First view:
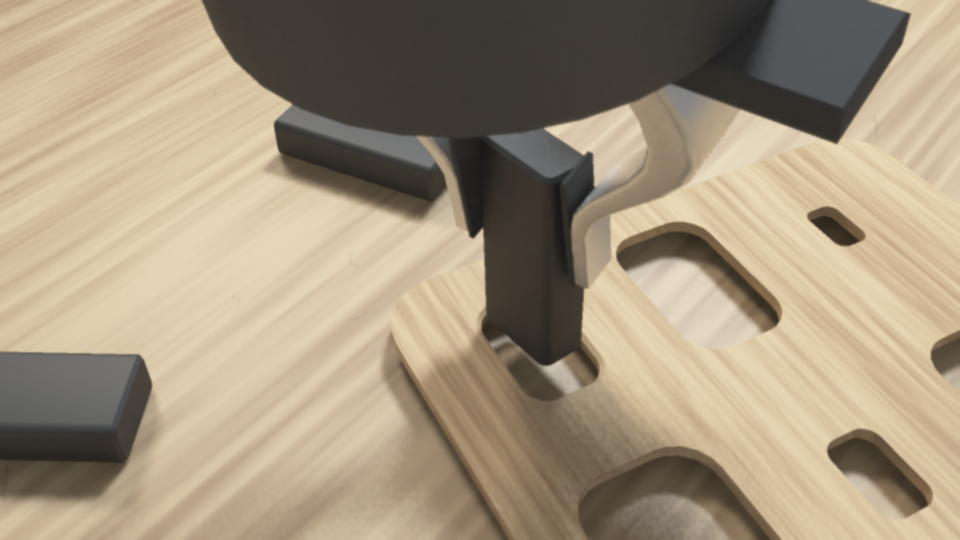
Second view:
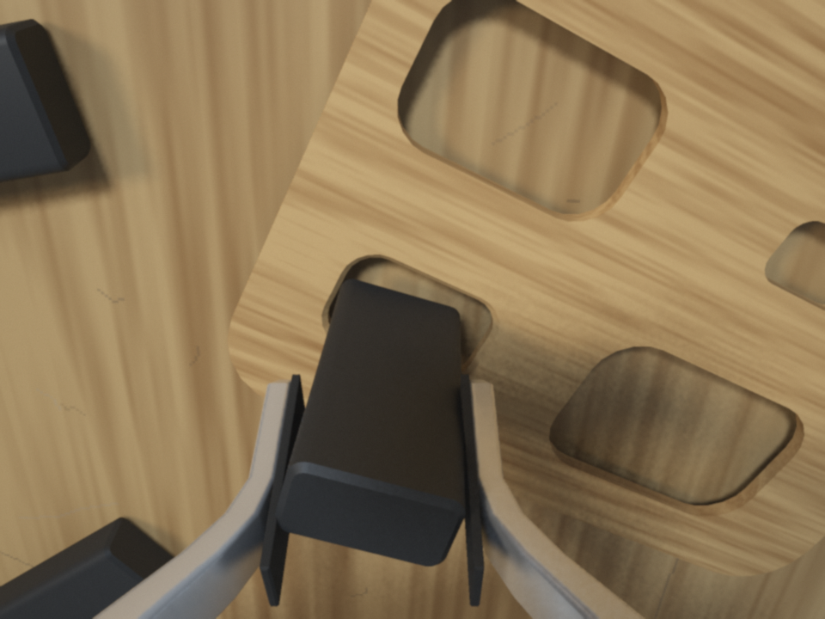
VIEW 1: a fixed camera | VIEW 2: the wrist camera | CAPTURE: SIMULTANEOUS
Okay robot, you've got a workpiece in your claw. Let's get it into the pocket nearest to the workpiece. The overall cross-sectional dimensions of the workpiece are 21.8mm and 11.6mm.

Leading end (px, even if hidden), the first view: (532, 331)
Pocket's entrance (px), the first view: (539, 343)
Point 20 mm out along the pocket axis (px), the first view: (543, 278)
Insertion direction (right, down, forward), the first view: [0.00, 0.72, 0.70]
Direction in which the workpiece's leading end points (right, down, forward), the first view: [0.03, 0.75, 0.66]
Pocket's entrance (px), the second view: (410, 323)
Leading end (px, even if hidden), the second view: (395, 318)
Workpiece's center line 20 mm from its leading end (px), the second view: (386, 381)
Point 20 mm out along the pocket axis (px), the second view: (411, 388)
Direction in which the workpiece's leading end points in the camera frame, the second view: [0.04, -0.48, 0.88]
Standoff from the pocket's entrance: 1 mm
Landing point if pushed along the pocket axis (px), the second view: (395, 316)
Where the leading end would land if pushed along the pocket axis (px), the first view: (532, 333)
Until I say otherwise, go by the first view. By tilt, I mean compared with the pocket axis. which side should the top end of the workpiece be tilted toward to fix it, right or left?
right
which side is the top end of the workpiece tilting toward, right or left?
left
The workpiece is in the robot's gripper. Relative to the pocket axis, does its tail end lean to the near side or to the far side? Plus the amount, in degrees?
Far side, 3°
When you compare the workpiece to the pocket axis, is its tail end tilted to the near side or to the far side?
Far side
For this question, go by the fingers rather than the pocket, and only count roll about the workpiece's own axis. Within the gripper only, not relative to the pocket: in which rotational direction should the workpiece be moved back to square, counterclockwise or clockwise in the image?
Counterclockwise
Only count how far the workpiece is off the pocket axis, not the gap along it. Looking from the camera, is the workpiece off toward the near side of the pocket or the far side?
Far side
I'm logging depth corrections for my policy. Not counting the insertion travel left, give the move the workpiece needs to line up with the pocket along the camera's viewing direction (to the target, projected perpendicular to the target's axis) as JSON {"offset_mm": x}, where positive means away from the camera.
{"offset_mm": -3}
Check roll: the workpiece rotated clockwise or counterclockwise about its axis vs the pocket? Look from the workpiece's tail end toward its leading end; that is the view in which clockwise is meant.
Counterclockwise
